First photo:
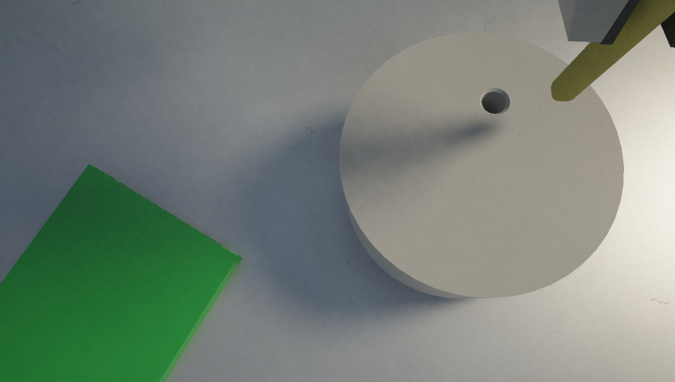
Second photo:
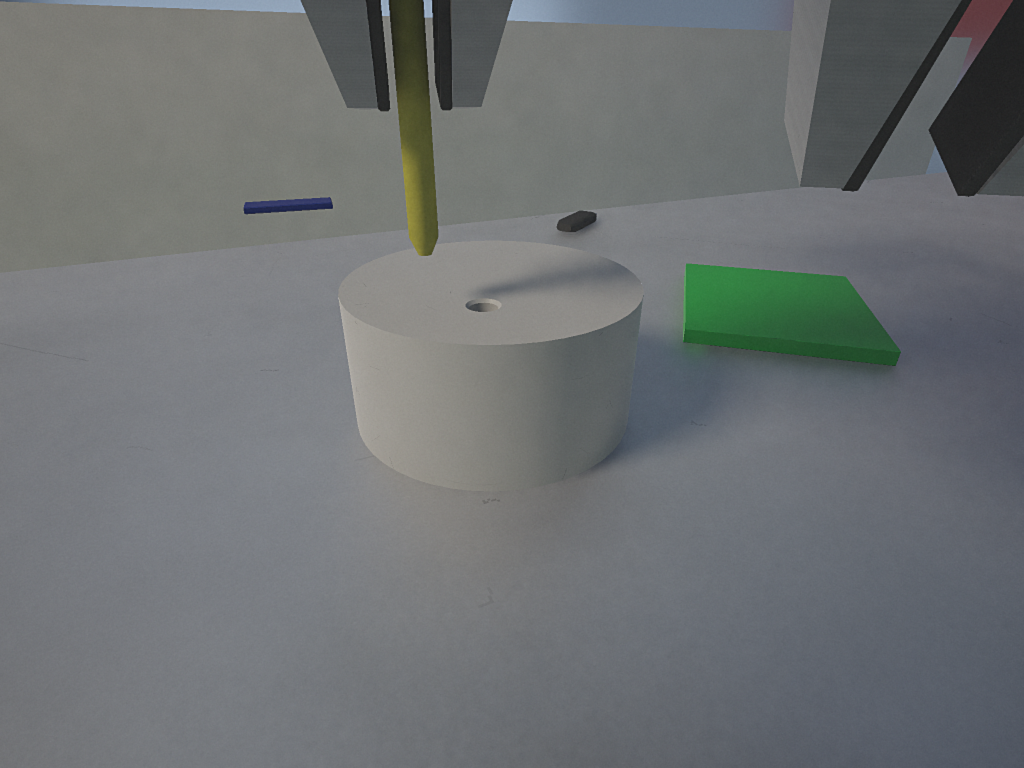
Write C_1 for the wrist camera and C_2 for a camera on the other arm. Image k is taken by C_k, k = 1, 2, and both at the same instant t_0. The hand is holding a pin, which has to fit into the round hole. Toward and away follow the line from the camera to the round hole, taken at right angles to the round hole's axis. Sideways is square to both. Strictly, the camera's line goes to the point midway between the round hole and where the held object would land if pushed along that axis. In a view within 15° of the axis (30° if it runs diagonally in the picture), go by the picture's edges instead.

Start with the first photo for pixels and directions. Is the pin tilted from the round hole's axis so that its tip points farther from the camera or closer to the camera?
farther
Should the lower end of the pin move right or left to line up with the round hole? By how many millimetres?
12.1 mm left
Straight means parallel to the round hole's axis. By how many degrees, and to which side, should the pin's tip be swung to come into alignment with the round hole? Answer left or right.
2 degrees, right
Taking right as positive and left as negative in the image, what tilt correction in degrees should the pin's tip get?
2°
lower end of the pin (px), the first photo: [557, 95]
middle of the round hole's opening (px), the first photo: [494, 101]
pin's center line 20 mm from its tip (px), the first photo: [598, 56]
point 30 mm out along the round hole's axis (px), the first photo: [533, 39]
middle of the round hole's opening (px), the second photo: [483, 305]
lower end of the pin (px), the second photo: [425, 254]
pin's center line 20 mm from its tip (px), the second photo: [417, 158]
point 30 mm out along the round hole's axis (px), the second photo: [480, 168]
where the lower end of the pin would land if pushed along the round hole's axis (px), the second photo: [428, 303]
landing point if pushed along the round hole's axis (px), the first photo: [540, 114]
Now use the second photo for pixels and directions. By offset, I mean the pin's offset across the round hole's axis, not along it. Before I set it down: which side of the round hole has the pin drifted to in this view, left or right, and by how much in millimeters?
Left, 12.7 millimeters
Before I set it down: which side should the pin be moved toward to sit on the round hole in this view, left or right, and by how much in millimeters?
Right, 12.7 millimeters
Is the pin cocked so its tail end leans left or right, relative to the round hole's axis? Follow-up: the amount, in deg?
0°
